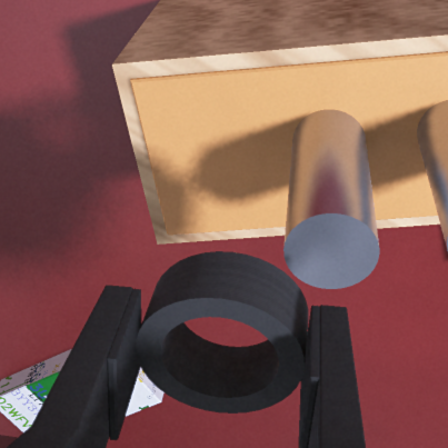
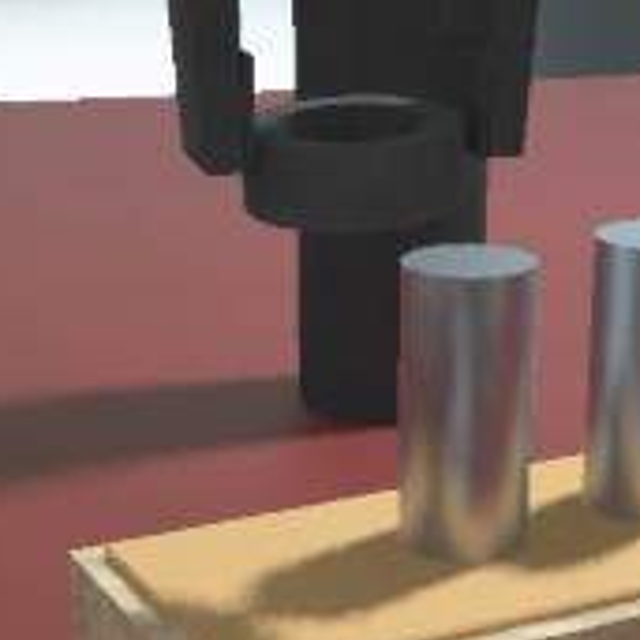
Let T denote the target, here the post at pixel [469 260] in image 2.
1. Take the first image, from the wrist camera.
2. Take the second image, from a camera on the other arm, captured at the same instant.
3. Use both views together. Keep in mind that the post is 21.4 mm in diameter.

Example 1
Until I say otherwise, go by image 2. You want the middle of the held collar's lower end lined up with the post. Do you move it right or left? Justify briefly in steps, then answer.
Leading end at [353, 201], post at [469, 260]
Gap along the axis ≈ 12.1 mm
Pushed straight on, it lands at [353, 281]
Its miss has a component of 115.0 px left
Scale that way ≈ 6.54 px/mm
Offset = 115.0 / 6.54 = 17.6 mm
Answer: Right
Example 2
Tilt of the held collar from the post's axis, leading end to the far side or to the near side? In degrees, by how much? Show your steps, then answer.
If it were straight, the held collar would be seen about 78° from end-on
It's seen about 74° from end-on
Its tail end leans 78 - 74 = 4° to the near side, so its leading end points to the far side
Answer: Far side, 4 degrees
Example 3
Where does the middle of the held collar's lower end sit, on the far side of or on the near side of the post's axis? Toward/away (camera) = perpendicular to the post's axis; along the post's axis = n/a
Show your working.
Image 2: leading end at [353, 201], post at [469, 260]
Image 1: leading end at [230, 309], post at [331, 252]
Let g be the gap along the axis, d the offset away from image 2's camera, and s the offset to the right in image 2
s ≈ -17.6 mm
In image 2 it looks 8.5 mm out along the axis: 0.97 g + 0.24 d + 0.01 s = 8.5
In image 1 it looks 11.0 mm out along the axis: 0.66 g - 0.68 d + 0.32 s = 11.0
Solving: g = 12.1 mm, d = -12.7 mm
Answer: Near side
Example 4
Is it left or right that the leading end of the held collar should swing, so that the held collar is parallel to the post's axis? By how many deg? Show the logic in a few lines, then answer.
Leading end at [353, 201]
10 mm back along its center line: [351, 134]
If it were straight, that would be at [353, 133]
The difference has a component of 1.7 px left
At about 6.87 px/mm, that's 1.7 / 6.87 = 0.2 mm
Its tail end leans asin(0.2 / 10) = 1° that way, so its leading end points right
Answer: Left, 1 degree
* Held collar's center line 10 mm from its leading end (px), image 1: [221, 351]
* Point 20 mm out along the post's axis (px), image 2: [472, 130]
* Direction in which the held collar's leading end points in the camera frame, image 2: [0.05, 0.89, 0.46]
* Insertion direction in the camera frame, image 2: [0.02, 0.92, 0.40]
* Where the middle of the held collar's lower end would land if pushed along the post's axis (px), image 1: [238, 267]
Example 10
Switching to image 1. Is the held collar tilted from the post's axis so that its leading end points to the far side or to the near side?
Near side
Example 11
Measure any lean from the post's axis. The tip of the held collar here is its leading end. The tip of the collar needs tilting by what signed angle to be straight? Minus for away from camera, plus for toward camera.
-3°
